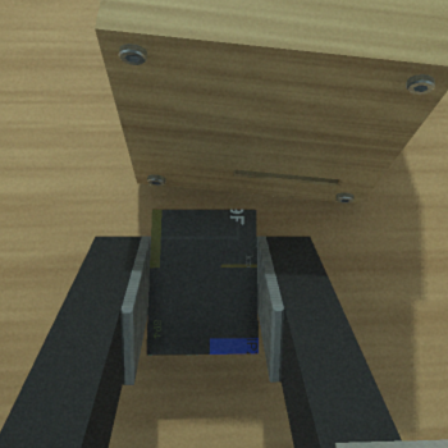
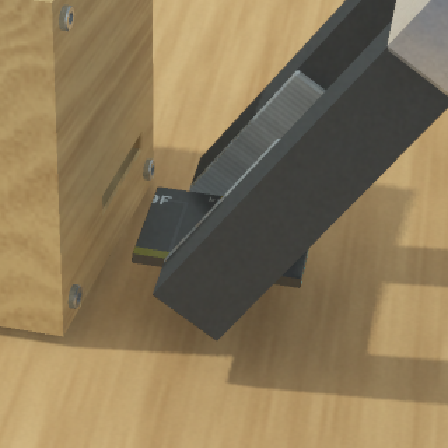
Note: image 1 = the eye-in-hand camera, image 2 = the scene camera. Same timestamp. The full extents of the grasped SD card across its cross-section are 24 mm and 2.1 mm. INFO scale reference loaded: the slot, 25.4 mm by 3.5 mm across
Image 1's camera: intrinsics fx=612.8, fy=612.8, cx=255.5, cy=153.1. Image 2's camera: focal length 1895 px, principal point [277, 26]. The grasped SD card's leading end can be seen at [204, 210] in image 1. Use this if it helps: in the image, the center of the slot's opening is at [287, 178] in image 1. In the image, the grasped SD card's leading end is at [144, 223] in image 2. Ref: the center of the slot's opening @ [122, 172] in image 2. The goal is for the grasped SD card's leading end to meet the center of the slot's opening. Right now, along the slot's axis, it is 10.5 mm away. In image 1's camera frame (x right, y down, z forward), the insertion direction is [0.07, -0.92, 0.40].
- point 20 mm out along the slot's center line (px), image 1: [283, 258]
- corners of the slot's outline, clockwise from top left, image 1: [235, 170], [340, 180], [337, 185], [235, 175]
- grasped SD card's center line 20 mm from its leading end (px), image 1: [203, 297]
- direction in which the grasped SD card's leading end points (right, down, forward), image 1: [-0.02, -0.94, 0.33]
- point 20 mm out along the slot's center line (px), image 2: [218, 186]
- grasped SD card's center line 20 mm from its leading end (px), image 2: [247, 238]
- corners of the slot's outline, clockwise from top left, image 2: [141, 134], [141, 149], [103, 212], [103, 196]
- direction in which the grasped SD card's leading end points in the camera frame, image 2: [-0.99, -0.14, 0.09]
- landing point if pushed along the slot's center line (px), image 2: [92, 215]
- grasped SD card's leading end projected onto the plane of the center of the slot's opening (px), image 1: [209, 168]
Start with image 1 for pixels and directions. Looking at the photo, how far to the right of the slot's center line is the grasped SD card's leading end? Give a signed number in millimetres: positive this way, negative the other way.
-19
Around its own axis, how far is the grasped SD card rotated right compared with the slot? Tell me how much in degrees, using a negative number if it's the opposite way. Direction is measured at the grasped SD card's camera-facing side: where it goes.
0.0
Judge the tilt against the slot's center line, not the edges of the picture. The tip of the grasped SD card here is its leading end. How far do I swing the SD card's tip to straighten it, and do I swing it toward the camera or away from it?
3.8°, away from the camera
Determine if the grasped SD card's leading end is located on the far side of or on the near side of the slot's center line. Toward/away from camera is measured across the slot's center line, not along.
near side
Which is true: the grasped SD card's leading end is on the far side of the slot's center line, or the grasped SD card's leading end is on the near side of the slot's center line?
near side
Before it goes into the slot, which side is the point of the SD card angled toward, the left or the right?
It's angled toward the left.
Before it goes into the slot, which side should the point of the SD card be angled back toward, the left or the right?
It should be angled back toward the right.
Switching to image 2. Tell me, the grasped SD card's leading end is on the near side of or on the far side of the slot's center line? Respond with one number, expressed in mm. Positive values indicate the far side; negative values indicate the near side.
-17
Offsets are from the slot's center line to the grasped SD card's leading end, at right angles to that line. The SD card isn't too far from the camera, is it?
No, it isn't.
